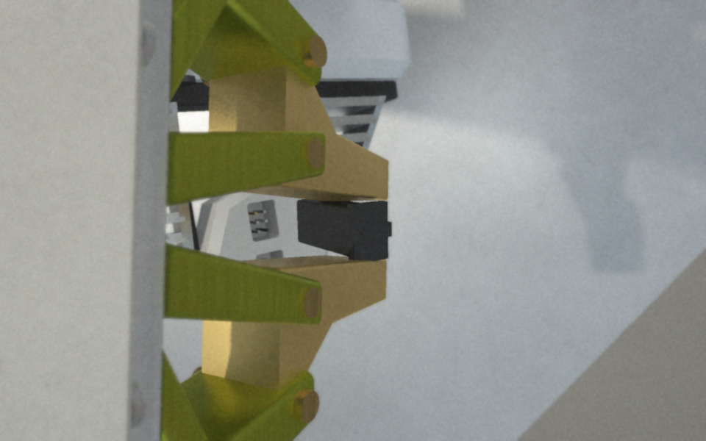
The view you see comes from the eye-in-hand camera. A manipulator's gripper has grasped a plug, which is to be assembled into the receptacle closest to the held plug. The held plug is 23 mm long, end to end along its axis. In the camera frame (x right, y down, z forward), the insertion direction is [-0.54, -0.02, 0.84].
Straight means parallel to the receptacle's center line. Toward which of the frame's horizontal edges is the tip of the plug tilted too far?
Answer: Toward the top edge
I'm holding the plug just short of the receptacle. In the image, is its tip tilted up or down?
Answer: Up
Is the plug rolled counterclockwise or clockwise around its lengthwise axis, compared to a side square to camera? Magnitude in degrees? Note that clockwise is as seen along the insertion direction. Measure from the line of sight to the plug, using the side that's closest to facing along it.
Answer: 16° counterclockwise
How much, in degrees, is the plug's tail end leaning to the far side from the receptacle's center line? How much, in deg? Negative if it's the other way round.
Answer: +1
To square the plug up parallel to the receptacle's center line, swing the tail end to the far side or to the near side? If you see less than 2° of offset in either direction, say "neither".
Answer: neither
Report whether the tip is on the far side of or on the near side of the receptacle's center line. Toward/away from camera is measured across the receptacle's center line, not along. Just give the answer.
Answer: Far side
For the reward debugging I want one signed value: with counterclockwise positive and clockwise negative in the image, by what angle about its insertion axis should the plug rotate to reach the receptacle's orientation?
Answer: 5°
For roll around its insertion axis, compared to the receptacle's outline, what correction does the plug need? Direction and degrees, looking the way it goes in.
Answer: Counterclockwise 5°
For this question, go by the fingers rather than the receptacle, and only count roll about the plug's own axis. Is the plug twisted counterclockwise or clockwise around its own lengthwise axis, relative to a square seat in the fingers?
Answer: Counterclockwise
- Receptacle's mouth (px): (264, 220)
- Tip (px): (311, 219)
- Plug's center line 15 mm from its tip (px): (347, 227)
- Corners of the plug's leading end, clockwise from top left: (295, 199), (324, 197), (326, 238), (297, 242)
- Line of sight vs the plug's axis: 30°
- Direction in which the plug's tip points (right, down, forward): [-0.56, -0.10, 0.82]
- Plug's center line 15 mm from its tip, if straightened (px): (346, 220)
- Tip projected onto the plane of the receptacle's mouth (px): (271, 218)
